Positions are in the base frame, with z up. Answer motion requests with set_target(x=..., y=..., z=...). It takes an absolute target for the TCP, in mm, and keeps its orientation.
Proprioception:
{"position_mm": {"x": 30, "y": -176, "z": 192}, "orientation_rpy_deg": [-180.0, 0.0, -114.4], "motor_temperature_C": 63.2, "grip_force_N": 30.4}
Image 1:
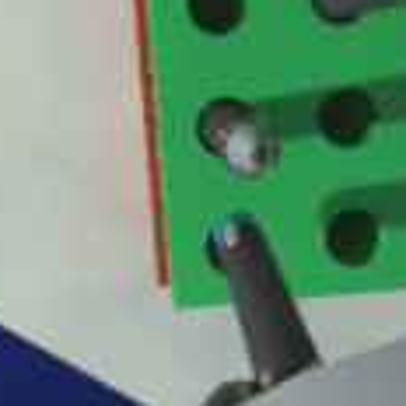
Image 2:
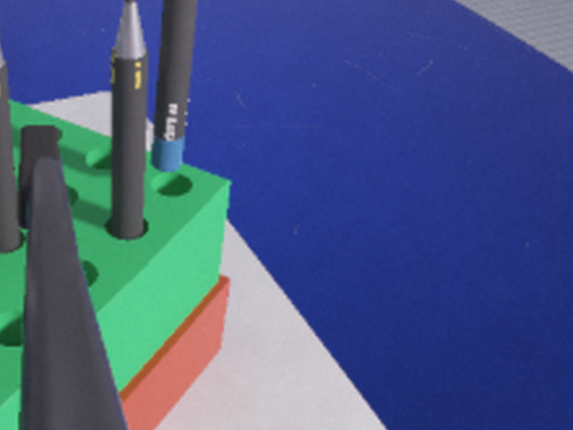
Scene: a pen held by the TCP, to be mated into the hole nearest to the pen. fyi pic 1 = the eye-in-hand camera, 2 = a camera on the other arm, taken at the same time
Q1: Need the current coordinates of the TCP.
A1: {"x": 30, "y": -176, "z": 192}
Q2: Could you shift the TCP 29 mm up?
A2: set_target(x=30, y=-176, z=221)
